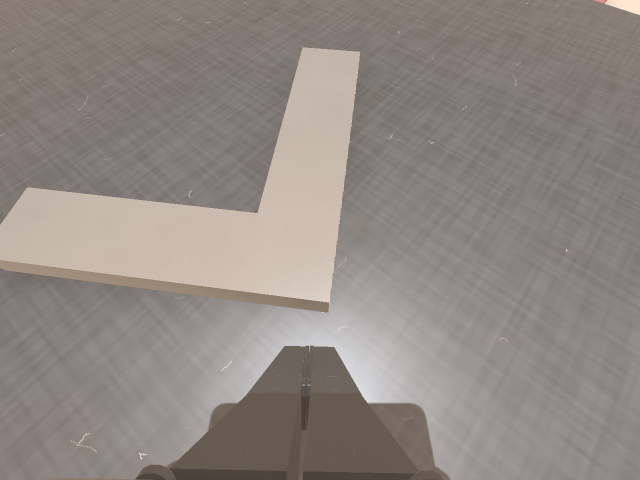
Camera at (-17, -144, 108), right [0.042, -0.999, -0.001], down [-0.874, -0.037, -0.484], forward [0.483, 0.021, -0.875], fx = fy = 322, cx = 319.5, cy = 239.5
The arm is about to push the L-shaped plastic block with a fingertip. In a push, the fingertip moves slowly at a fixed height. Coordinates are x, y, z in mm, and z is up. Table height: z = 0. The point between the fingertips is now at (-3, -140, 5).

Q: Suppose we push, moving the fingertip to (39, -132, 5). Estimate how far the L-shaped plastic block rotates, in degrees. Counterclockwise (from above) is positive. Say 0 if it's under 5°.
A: 11
